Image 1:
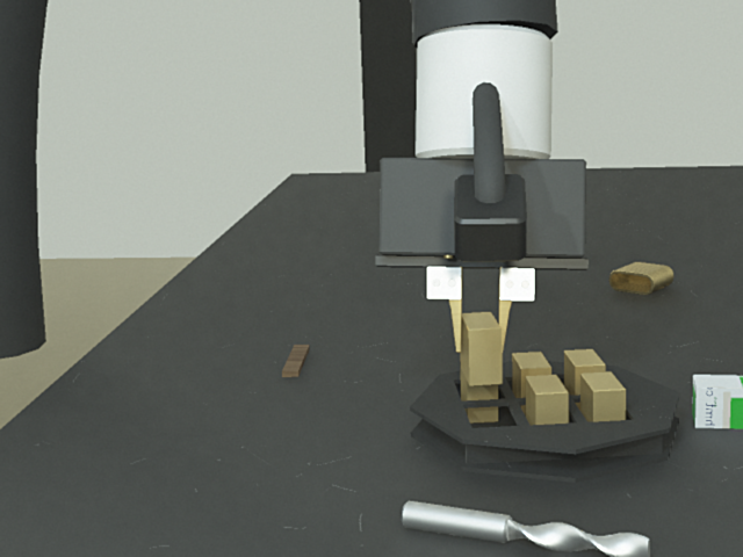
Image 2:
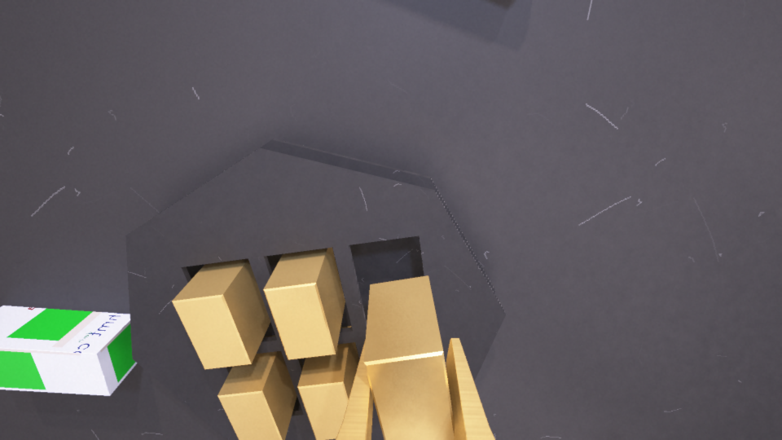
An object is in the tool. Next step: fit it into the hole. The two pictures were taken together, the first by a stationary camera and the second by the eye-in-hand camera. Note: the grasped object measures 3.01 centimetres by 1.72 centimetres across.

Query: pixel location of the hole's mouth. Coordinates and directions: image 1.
(490, 414)
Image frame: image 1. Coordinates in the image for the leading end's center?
(481, 376)
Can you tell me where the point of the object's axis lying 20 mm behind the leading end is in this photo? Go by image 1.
(480, 340)
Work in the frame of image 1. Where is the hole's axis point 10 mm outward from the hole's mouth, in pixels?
(490, 397)
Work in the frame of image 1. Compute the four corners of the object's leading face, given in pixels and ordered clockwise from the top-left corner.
(461, 368), (491, 366), (501, 384), (470, 386)
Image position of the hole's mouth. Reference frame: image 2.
(391, 285)
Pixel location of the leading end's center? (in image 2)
(407, 320)
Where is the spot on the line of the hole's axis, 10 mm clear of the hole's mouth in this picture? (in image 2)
(391, 302)
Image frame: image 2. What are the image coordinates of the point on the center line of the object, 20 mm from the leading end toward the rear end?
(410, 370)
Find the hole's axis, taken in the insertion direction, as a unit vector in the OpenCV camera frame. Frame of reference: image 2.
[-0.01, -0.41, 0.91]
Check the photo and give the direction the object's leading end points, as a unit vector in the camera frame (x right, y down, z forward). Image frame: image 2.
[-0.01, -0.39, 0.92]
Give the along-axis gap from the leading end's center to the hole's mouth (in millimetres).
22.8
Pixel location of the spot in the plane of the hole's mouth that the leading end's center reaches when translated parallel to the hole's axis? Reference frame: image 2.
(404, 279)
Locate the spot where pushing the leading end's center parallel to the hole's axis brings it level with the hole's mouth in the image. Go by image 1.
(481, 416)
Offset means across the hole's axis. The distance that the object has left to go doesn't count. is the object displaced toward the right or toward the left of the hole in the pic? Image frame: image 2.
toward the right
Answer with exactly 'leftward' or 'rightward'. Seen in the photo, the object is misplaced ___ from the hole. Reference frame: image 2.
rightward
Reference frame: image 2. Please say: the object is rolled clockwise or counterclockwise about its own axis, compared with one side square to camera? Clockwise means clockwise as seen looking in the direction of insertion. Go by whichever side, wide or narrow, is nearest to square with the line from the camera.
counterclockwise
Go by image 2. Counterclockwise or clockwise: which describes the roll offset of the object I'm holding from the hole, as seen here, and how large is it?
Counterclockwise, 1.5°.
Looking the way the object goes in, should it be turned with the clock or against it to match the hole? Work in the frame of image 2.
With it
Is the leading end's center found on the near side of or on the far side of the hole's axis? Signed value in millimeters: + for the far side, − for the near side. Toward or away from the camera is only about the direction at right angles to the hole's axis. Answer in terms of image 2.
-2.6
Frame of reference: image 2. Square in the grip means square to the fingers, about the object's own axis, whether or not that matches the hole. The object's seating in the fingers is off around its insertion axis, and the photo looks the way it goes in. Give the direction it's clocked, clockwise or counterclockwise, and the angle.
counterclockwise, 10.4°
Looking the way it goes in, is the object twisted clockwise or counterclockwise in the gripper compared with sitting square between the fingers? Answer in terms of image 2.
It's twisted counterclockwise in the gripper.
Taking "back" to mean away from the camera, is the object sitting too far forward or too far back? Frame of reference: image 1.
too far forward
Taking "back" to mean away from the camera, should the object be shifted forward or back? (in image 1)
back
